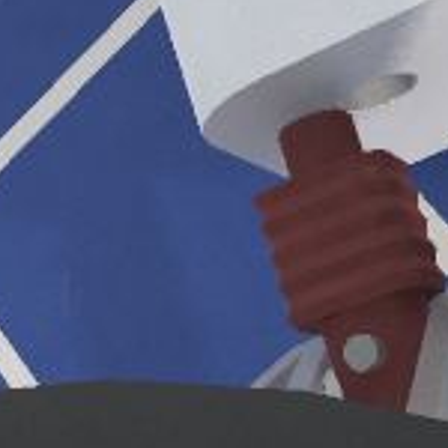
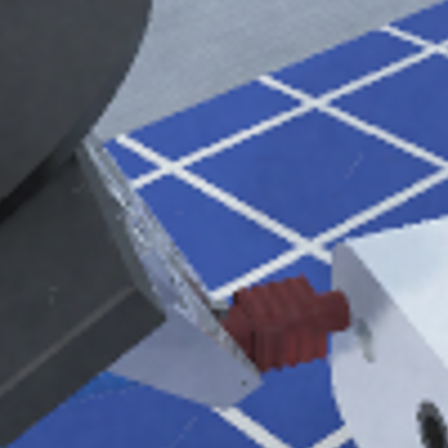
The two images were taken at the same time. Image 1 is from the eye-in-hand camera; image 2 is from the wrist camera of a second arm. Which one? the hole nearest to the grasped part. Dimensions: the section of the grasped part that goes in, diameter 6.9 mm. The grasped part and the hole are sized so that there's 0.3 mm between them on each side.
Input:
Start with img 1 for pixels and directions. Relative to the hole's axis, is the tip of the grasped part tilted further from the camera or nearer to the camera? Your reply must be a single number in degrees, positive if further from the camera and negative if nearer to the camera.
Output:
-0.2
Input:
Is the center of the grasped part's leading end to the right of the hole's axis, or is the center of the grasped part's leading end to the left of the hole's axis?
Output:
Left
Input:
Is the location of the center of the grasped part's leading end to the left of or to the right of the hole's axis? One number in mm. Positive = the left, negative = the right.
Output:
6
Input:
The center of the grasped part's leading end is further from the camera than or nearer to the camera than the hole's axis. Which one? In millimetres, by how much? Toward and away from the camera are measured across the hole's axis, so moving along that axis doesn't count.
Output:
1 mm nearer
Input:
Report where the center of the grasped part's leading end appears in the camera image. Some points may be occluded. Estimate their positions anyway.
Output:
(314, 125)
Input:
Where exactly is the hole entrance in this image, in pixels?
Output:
(378, 93)
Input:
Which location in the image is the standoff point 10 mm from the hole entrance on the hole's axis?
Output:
(414, 193)
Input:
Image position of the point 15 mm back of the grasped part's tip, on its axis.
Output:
(363, 283)
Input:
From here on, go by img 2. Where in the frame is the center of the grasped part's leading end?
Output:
(344, 309)
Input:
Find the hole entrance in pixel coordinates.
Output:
(365, 340)
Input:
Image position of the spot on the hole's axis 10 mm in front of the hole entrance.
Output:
(309, 355)
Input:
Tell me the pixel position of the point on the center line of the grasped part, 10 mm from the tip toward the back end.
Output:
(288, 322)
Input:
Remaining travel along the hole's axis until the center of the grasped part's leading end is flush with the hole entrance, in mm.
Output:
1 mm
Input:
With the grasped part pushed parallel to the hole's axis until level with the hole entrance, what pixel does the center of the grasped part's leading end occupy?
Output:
(351, 307)
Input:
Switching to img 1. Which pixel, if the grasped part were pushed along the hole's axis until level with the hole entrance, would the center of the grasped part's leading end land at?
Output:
(310, 112)
